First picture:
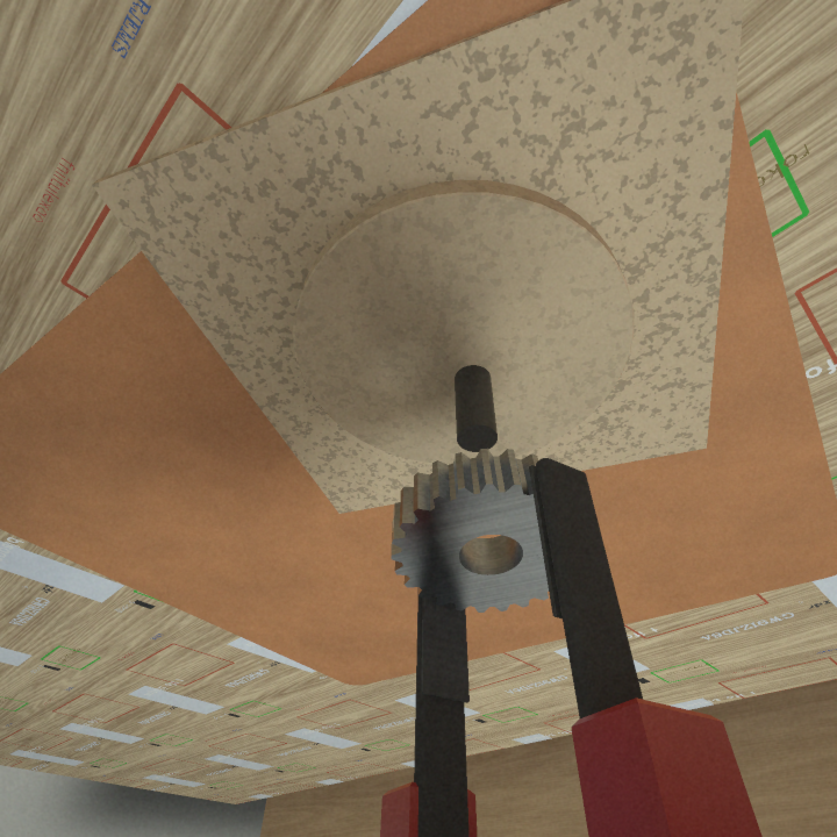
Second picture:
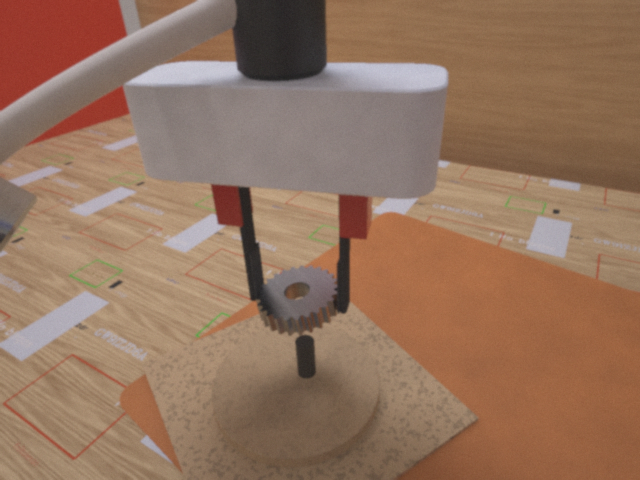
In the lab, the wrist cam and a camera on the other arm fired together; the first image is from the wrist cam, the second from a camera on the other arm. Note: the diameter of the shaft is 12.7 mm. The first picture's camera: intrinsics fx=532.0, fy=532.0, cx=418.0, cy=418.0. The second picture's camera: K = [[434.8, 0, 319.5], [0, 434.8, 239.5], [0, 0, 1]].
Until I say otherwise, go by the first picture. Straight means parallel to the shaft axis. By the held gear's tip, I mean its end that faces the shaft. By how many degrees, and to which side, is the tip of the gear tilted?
2° to the left
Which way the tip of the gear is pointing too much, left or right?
It points too much to the left.
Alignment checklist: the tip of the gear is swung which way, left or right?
left
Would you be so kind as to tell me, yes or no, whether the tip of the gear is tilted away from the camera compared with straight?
Yes
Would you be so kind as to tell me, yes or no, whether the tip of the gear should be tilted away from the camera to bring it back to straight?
No
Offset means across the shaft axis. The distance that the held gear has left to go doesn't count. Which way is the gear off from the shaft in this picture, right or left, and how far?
Right, 0.8 mm
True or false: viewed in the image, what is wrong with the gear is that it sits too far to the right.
True
